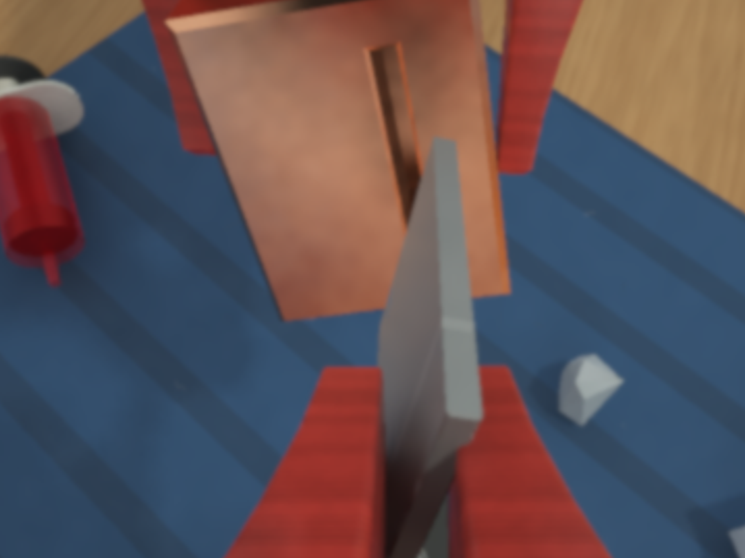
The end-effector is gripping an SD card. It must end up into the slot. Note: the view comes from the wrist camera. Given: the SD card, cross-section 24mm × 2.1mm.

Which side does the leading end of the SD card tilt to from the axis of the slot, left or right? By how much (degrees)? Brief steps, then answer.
Leading end at [413, 242]
30 mm back along its center line: [414, 505]
If it were straight, that would be at [414, 505]
The difference has a component of 0.2 px left
At about 14.73 px/mm, that's 0.2 / 14.73 = 0.0 mm
Its rear end leans asin(0.0 / 30) = 0° that way
Final answer: 0°
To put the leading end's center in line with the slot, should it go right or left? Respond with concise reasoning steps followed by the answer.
Leading end at [413, 242], slot at [403, 155]
Gap along the axis ≈ 13.9 mm
Pushed straight in, it lands at [413, 170]
Its miss has a component of 10.3 px right
Scale that way ≈ 8.76 px/mm
Offset = 10.3 / 8.76 = 1.2 mm
Final answer: Left
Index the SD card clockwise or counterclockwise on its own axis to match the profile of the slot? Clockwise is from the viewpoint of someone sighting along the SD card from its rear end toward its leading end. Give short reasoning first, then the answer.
Across its leading end, its midline runs from [403, 240] to [424, 244]
Matched to the slot, that would run from [403, 243] to [424, 240]
So it's rolled about 23° clockwise
Final answer: Counterclockwise
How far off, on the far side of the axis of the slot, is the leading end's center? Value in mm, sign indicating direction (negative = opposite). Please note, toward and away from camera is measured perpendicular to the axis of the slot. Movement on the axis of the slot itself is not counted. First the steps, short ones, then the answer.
Leading end at [413, 242], slot at [403, 155]
Gap along the axis ≈ 13.9 mm
Pushed straight in, it lands at [413, 170]
Its miss has a component of 15.2 px farther from the camera
Scale that way ≈ 7.66 px/mm
Offset = 15.2 / 7.66 = 2.0 mm
Final answer: 2.0
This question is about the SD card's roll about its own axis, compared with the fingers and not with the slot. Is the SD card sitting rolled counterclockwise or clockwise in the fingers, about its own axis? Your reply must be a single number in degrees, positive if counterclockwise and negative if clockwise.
-14
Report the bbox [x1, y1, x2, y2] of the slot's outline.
[368, 47, 432, 243]
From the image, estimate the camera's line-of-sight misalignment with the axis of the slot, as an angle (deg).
30
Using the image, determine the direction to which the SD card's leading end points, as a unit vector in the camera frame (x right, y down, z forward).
[0.00, -0.64, 0.77]
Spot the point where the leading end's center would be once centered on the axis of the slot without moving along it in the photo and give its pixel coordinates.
[402, 225]
